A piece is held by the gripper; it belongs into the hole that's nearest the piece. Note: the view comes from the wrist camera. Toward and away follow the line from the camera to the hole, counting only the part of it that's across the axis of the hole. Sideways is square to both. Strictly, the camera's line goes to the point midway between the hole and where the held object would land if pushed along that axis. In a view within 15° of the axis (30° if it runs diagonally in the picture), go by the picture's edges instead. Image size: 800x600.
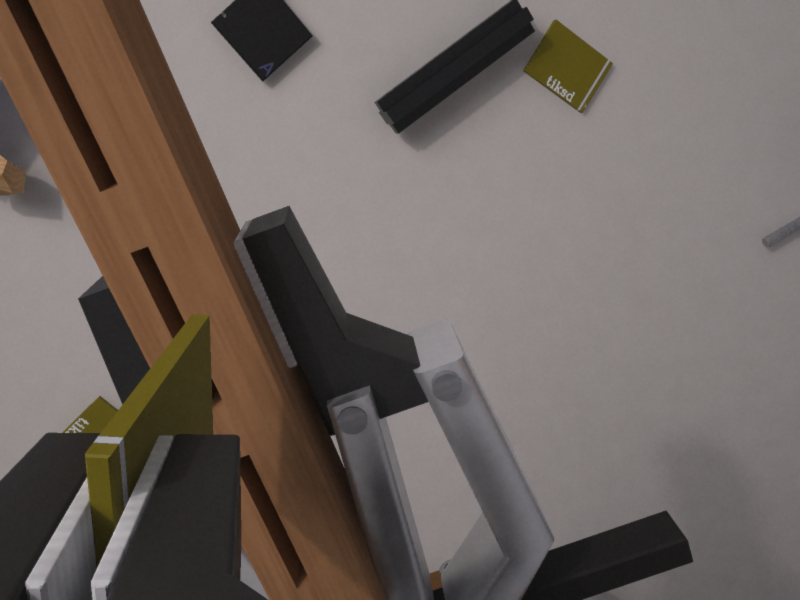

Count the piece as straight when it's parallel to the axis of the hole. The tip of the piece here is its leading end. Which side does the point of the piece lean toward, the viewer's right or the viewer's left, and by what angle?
The viewer's right, 3.2°
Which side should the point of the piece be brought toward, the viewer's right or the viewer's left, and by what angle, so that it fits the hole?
The viewer's left, 3.2°
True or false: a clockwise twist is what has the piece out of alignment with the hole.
True
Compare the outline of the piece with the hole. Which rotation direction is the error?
Clockwise
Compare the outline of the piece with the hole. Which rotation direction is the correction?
Counterclockwise
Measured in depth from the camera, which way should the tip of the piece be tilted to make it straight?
Away from the camera
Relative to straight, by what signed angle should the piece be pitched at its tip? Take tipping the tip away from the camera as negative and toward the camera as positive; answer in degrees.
-3.3°
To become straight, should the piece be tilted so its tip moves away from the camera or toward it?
It should be tilted so its tip moves away from the camera.
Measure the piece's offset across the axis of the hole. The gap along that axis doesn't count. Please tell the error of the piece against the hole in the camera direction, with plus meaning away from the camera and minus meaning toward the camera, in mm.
+4 mm
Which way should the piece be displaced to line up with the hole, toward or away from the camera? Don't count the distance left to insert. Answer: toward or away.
toward
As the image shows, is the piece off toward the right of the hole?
Yes
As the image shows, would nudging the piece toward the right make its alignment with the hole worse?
Yes
